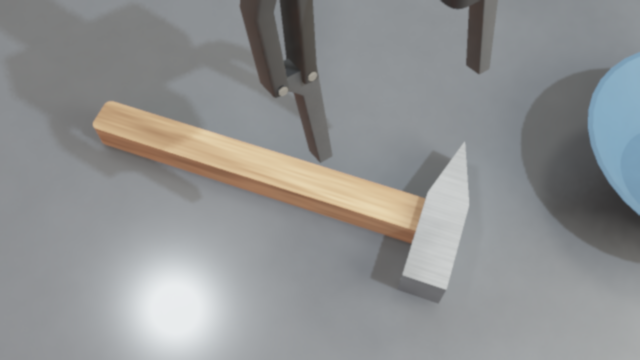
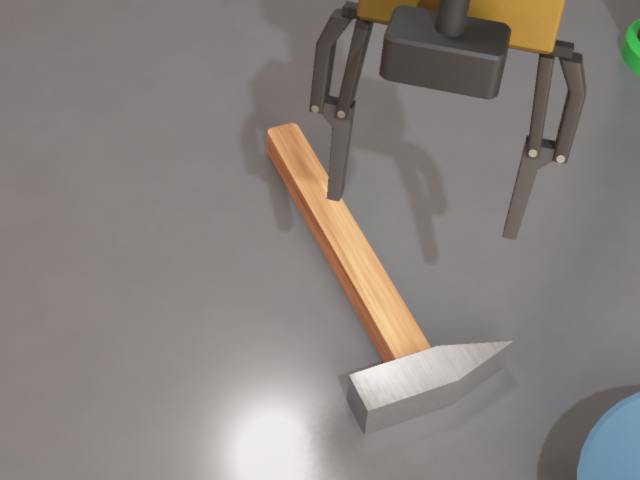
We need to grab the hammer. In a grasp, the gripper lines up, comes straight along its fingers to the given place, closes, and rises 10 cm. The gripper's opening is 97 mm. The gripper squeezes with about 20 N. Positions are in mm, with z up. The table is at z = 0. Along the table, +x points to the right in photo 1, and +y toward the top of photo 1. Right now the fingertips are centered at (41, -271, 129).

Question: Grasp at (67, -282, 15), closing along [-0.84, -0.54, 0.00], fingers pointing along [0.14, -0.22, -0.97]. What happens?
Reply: It slips out of the fingers as they lift.
